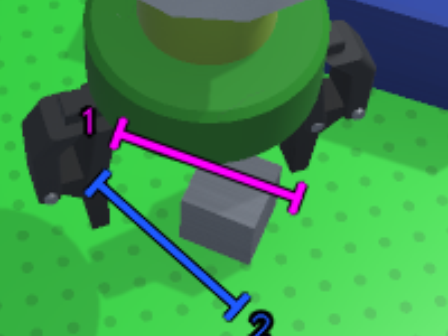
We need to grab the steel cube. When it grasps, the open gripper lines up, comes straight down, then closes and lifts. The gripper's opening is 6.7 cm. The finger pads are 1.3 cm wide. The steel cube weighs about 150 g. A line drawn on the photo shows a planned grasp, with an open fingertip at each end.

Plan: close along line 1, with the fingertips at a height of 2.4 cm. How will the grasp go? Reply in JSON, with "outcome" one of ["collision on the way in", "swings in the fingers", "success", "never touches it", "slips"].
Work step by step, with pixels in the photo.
Open fingertips: [118, 133] and [297, 198]
Way in: clear.
The fingers overlap it by 0.3 cm from their tips.
Width at the pads: 2.7 cm
Once gripped, the pads press on it head-on.
Weight: about 150 g
Center of mass: [230, 202], 0.5 cm horizontally from the middle of where it's gripped
The pads can hold that.
Answer: {"outcome": "success"}
